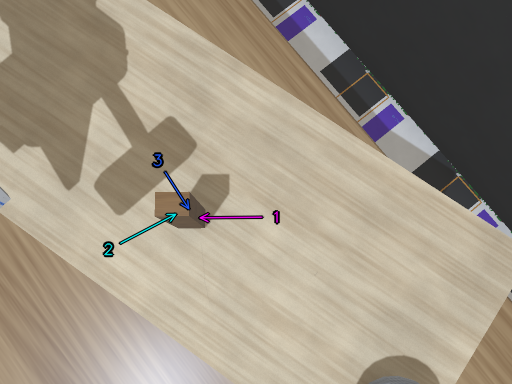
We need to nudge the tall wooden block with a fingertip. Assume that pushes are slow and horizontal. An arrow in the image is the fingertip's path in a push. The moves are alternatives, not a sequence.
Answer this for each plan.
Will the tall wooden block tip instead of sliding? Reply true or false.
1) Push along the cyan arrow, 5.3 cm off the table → true
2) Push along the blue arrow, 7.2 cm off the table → true
